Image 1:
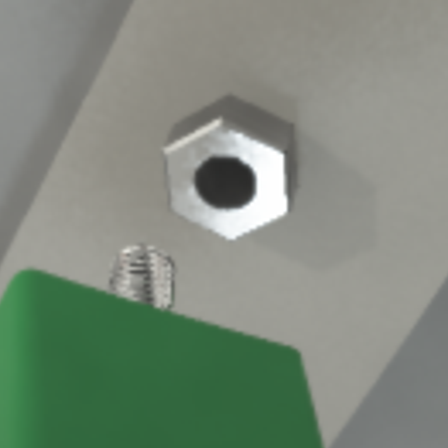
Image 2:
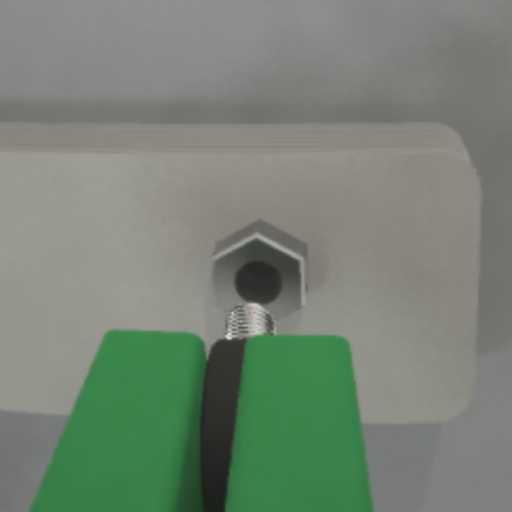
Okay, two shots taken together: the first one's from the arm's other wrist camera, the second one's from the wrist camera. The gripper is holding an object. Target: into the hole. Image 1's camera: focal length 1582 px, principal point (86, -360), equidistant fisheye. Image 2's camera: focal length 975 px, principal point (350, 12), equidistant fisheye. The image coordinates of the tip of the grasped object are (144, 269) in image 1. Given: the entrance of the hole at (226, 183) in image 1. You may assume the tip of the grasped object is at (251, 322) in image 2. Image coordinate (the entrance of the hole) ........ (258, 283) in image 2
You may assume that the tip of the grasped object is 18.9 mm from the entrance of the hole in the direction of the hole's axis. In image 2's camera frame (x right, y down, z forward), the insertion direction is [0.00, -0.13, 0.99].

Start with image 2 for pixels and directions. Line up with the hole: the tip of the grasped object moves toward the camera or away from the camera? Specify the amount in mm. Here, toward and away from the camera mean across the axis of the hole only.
Away, 4.1 mm
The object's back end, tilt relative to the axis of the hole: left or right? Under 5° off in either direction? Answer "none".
none
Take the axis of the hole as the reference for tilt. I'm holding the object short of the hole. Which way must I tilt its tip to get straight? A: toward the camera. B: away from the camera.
B
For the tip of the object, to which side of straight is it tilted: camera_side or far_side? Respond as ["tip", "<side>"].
["tip", "camera_side"]
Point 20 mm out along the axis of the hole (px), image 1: (182, 309)
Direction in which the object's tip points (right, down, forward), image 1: [0.12, -0.23, 0.97]
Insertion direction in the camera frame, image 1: [0.24, -0.18, 0.95]
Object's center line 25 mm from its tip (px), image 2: (224, 495)
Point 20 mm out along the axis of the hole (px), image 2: (240, 362)
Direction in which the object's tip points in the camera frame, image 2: [0.00, -0.27, 0.96]
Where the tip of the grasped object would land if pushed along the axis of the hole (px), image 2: (266, 252)
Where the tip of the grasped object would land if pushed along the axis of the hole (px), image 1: (190, 154)
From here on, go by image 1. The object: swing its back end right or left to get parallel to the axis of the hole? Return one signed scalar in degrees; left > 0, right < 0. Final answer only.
8
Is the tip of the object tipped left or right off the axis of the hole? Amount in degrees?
Left, 8°
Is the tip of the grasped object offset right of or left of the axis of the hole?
Left
